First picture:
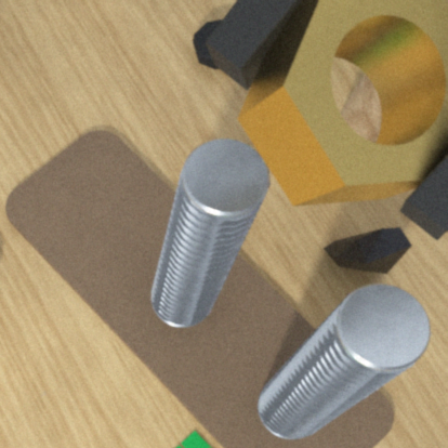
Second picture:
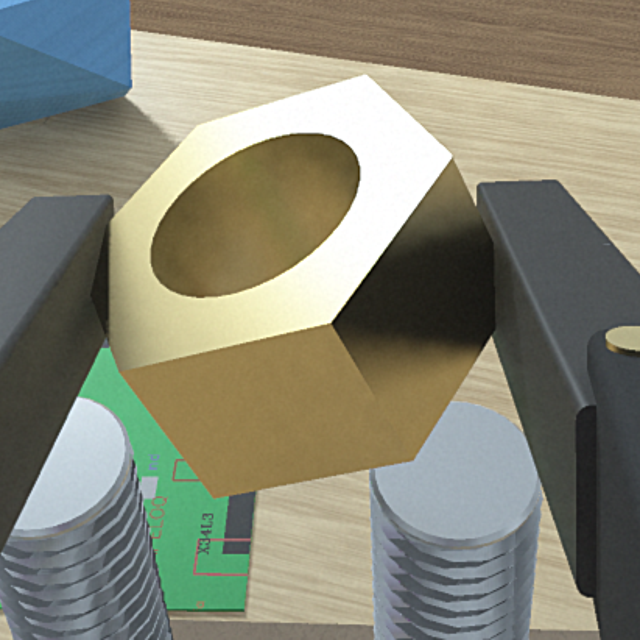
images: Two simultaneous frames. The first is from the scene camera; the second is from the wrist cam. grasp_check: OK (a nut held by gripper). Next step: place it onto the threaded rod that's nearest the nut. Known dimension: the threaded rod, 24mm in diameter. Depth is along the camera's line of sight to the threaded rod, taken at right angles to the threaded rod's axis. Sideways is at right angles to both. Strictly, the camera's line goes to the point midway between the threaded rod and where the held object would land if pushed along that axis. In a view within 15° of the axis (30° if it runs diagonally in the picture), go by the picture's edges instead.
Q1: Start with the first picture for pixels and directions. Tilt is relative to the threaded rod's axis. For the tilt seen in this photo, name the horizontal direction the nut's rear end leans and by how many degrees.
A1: Right, 18.8°
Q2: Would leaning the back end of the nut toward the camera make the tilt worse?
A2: Yes
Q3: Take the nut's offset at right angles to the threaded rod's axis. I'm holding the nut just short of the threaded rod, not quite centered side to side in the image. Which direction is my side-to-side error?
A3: Rightward.
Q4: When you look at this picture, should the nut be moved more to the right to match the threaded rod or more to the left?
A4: left
